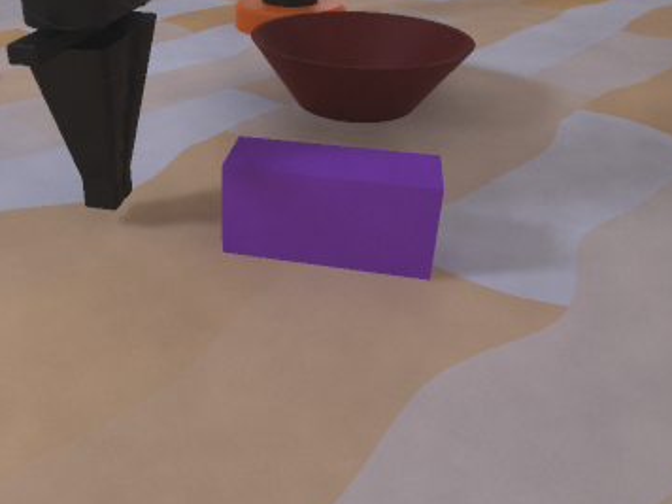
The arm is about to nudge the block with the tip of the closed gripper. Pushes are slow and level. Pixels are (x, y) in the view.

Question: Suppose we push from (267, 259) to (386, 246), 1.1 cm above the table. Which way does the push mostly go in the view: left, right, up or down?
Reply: right

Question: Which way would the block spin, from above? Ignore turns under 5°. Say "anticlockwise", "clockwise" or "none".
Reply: anticlockwise
